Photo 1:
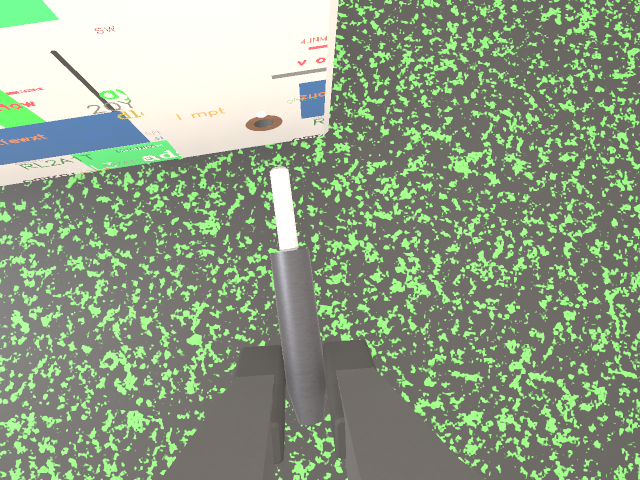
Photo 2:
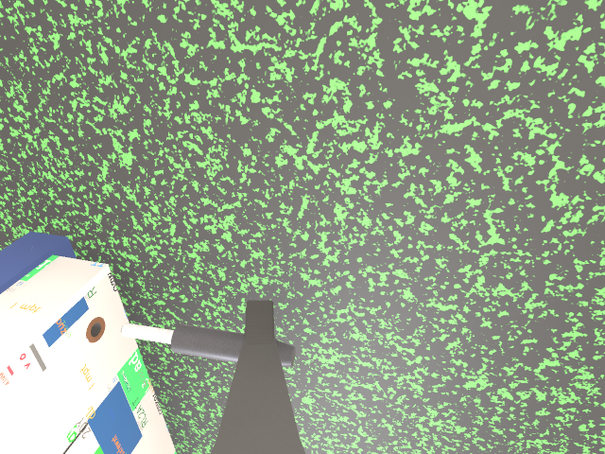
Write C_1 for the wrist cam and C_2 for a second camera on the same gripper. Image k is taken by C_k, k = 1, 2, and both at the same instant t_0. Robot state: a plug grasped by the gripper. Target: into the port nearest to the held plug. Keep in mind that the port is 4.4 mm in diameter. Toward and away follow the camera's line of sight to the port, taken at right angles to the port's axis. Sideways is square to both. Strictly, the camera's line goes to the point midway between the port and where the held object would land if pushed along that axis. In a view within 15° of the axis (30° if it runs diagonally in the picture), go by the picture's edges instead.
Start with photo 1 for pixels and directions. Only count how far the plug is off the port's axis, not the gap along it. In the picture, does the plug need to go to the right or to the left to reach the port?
It needs to go to the left.
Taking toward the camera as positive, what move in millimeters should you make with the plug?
1.1 mm
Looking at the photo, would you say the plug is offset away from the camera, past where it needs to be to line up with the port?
Yes
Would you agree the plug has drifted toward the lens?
No
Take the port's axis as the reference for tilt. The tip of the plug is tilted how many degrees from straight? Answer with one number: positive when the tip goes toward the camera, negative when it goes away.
+5°
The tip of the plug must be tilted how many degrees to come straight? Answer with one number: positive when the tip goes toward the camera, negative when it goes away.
-5°
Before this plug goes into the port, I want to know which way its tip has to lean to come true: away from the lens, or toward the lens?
Away from the lens
